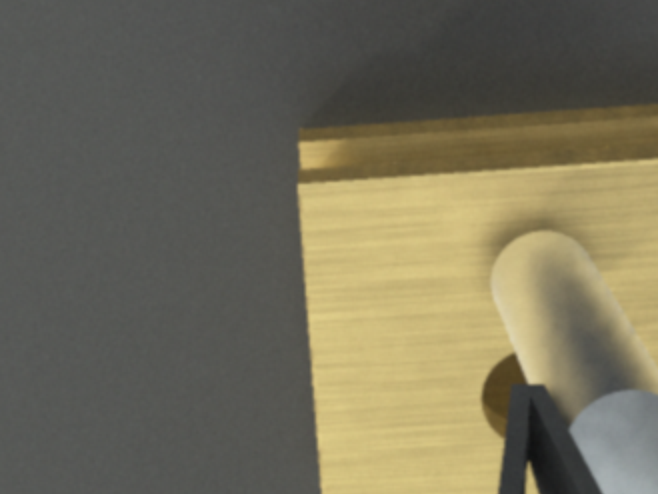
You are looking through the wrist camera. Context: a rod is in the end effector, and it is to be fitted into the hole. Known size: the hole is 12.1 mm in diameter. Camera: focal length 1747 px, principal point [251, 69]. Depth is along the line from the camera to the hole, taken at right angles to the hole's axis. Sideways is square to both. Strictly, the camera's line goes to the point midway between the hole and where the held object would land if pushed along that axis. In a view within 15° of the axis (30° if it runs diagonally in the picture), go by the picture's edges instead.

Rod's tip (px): [543, 280]
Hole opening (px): [533, 398]
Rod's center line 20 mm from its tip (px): [575, 344]
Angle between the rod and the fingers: 0°
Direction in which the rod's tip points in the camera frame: [0.00, -0.20, 0.98]
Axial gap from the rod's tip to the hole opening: 4.1 mm
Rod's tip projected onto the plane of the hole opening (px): [538, 270]
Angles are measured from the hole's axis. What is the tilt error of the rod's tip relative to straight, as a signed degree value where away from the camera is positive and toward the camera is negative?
-2°
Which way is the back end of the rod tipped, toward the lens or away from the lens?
Away from the lens
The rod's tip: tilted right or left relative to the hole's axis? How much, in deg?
1° left
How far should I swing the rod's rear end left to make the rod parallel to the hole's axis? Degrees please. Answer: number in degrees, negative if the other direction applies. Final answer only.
+1
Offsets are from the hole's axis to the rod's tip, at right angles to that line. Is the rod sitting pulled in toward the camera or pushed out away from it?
Pulled in toward the camera, 14.3 mm.
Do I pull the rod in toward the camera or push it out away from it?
Push it out away from the camera, 14.3 mm.
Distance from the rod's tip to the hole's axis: 15.5 mm
